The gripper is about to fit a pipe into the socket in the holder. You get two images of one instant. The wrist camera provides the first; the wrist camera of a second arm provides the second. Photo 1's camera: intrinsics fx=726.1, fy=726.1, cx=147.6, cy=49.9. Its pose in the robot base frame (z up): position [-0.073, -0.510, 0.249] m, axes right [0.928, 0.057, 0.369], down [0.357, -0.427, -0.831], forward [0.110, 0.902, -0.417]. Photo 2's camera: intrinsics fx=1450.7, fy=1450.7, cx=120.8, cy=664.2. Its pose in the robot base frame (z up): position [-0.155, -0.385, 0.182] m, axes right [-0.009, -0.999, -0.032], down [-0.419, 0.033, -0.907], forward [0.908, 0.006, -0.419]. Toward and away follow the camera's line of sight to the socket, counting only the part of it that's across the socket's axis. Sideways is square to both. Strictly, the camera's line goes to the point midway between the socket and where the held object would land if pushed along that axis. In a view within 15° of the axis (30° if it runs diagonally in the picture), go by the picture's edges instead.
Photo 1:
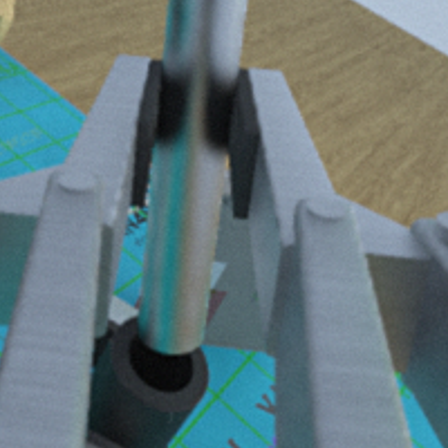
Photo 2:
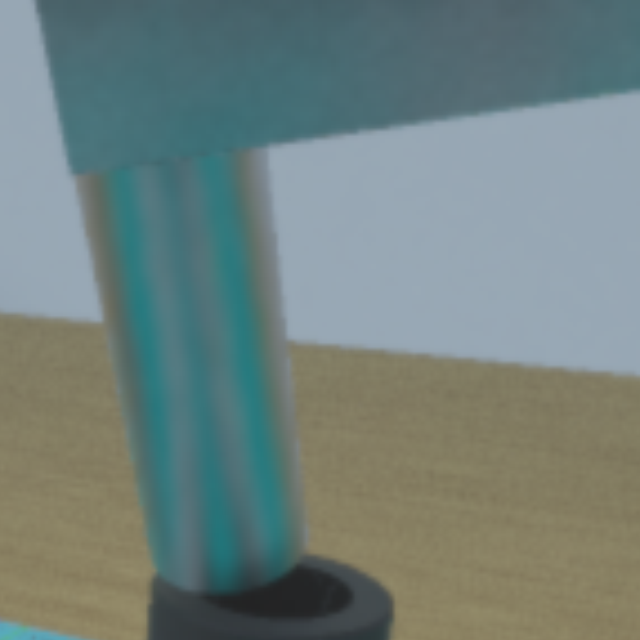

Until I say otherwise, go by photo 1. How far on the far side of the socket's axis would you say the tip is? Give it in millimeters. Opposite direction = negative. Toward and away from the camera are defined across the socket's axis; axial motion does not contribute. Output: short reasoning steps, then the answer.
Photo 1: tip at (170, 330), socket at (161, 359)
Photo 2: tip at (228, 542), socket at (272, 588)
Let g be the gap along the axis, d the offset away from photo 1's camera, and s the offset to the right in photo 1
s ≈ -1.7 mm
In photo 1 it looks 5.9 mm out along the axis: 0.65 g + 0.76 d + 0.01 s = 5.9
In photo 2 it looks 3.7 mm out along the axis: 0.93 g + 0.09 d + 0.35 s = 3.7
Solving: g = 4.2 mm, d = 4.2 mm
Answer: 4.2
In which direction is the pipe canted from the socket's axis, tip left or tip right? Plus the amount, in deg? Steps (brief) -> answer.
Tip at (170, 330)
50 mm back along its center line: (194, 114)
If it were straight, that would be at (275, 164)
The difference has a component of 97.6 px left
At about 5.4 px/mm, that's 97.6 / 5.4 = 18.1 mm
Its tail end leans asin(18.1 / 50) = 21° that way, so its tip points right
Answer: right, 21°
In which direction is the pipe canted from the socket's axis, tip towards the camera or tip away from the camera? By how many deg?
towards, 6°
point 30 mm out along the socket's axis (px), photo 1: (219, 268)
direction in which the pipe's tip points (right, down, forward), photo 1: [-0.08, 0.95, 0.30]
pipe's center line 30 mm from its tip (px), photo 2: (181, 238)
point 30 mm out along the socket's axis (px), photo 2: (308, 255)
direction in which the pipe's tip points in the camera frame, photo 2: [0.17, 0.73, 0.66]
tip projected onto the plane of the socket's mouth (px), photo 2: (224, 585)
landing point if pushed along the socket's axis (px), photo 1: (163, 341)
